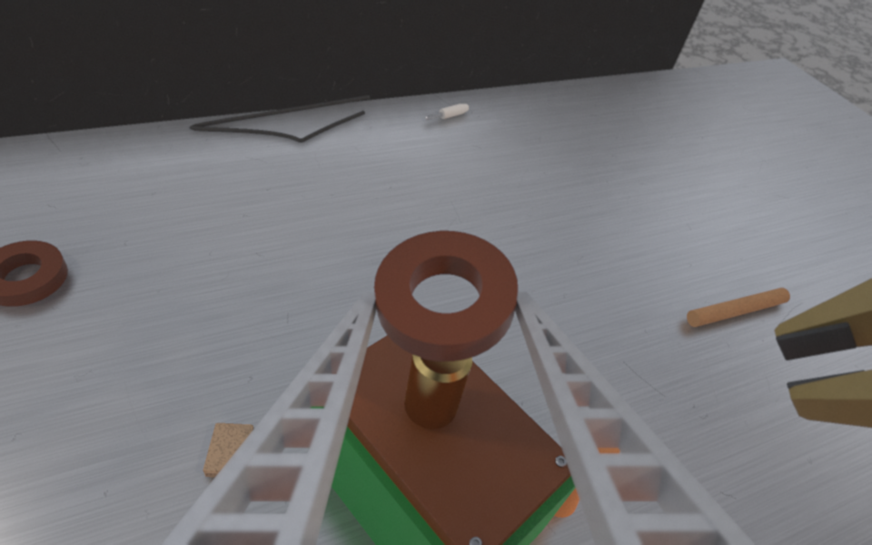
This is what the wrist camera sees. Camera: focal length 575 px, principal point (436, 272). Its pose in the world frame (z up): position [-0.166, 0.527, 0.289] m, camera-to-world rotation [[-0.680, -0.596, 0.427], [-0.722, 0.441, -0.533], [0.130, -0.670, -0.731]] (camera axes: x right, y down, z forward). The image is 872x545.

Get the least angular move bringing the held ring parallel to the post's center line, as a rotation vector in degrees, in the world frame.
[8, -2, 0]
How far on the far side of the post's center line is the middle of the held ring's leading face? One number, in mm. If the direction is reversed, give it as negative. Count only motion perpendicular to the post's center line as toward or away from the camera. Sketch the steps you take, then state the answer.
Bottom at (445, 301), post at (443, 353)
Gap along the axis ≈ 29.1 mm
Pushed straight on, it lands at (434, 352)
Its miss has a component of 1.8 px to the near side
Scale that way ≈ 2.28 px/mm
Offset = 1.8 / 2.28 = 0.8 mm
Final answer: -0.8
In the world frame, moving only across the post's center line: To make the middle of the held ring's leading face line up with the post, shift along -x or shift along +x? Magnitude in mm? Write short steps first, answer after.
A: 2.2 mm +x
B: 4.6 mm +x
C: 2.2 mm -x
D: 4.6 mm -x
Move right ≈ 3.3 mm, along [-0.81, -0.58, 0.00]
Move to the far side ≈ 0.8 mm, along [0.58, -0.81, 0.00]
x: 3.3 × -0.81 + 0.8 × 0.58 = -2.2 mm
Final answer: C
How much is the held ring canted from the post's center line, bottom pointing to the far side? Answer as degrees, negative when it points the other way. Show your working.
If it were straight, the held ring would be seen about 40° from end-on
It's seen about 36° from end-on
Its upper end leans 40 - 36 = 4° to the near side, so its bottom points to the far side
Final answer: 4
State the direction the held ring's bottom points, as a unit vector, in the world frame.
[-0.04, -0.14, -0.99]
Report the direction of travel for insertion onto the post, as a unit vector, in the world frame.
[0.00, 0.00, -1.00]
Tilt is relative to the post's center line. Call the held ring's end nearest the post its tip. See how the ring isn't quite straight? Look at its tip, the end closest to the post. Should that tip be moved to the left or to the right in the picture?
Left
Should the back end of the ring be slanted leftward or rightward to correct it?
It should be slanted rightward.
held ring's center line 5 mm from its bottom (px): (445, 292)
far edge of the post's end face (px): (448, 333)
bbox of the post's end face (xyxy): [419, 333, 467, 374]
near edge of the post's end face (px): (438, 373)
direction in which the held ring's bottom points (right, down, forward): [0.00, 0.63, 0.78]
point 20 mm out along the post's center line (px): (451, 319)
